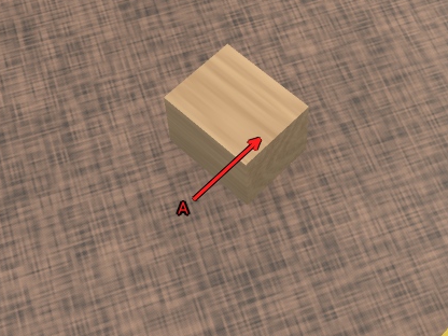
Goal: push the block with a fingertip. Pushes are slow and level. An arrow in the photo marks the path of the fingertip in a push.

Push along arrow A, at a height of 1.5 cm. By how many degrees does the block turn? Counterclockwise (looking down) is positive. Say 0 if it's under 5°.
41
